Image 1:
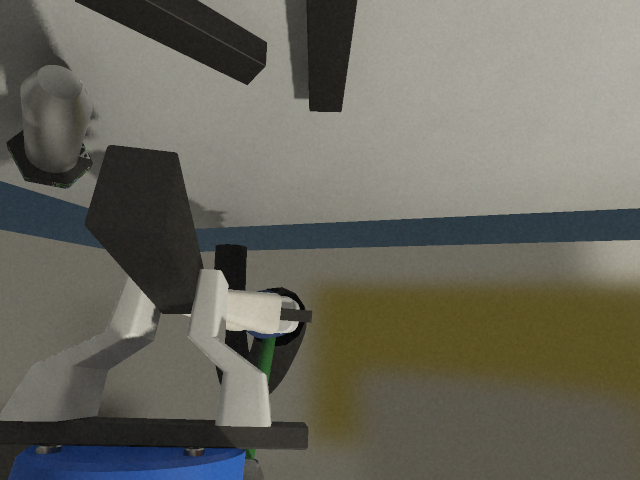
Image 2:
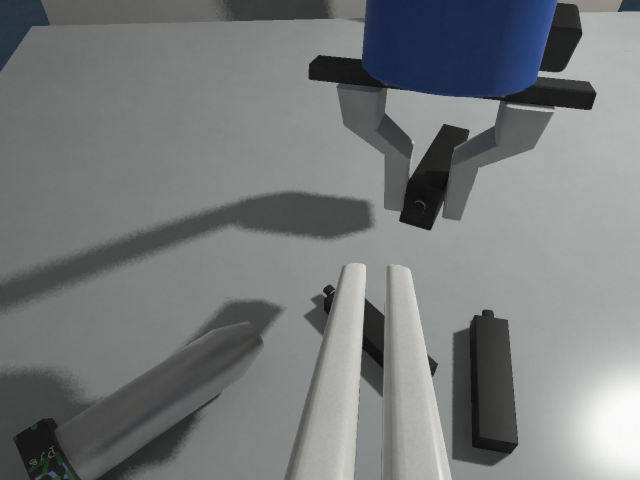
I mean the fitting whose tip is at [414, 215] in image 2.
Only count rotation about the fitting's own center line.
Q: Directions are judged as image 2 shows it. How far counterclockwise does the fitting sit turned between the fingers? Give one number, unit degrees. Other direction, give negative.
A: -4
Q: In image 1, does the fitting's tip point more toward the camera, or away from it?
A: away
